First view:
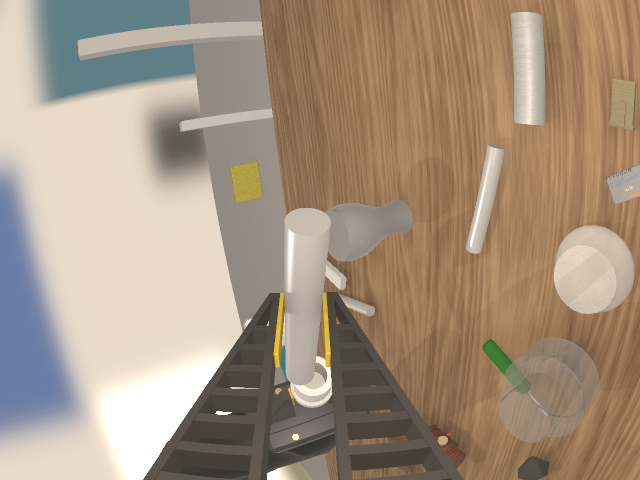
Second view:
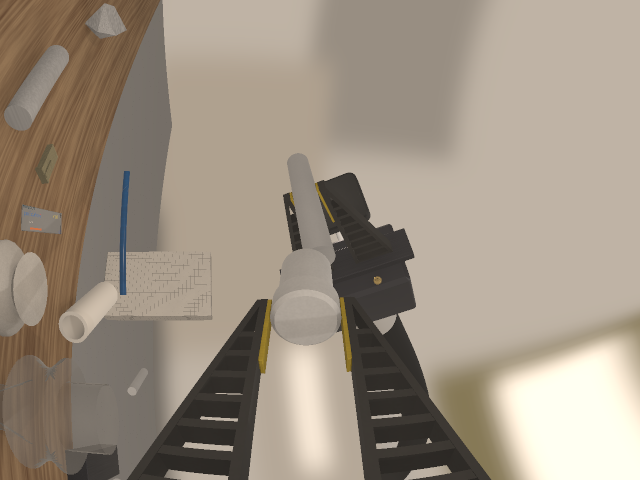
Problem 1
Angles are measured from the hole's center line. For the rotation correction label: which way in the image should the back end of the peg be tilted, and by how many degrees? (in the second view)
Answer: Right, 8°

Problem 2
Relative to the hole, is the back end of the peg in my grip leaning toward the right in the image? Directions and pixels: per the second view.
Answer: No

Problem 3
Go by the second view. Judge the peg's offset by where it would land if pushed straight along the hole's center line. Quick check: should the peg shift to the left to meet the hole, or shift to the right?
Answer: It should shift to the left.

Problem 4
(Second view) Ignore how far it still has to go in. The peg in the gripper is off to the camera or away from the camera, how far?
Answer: To the camera, 1.8 mm.

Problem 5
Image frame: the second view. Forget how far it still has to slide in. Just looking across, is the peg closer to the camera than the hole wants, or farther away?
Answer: closer

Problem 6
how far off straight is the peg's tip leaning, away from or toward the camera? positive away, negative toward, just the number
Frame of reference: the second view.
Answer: +14°

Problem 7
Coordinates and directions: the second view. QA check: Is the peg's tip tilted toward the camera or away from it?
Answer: The tip is tilted 14° away from the camera.

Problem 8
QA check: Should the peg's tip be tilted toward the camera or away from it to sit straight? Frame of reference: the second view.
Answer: The tip should be tilted 14° toward the camera.
